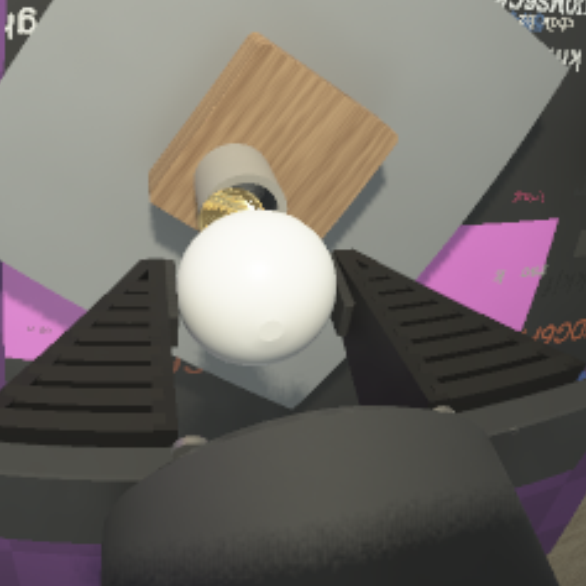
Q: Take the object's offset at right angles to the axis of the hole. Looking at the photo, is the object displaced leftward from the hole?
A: Yes
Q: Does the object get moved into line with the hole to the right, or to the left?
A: right
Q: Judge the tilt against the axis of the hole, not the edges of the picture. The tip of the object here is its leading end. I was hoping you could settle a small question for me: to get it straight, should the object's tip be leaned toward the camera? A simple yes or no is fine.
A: Yes
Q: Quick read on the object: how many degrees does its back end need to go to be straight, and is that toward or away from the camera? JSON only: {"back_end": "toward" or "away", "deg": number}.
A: {"back_end": "away", "deg": 3}
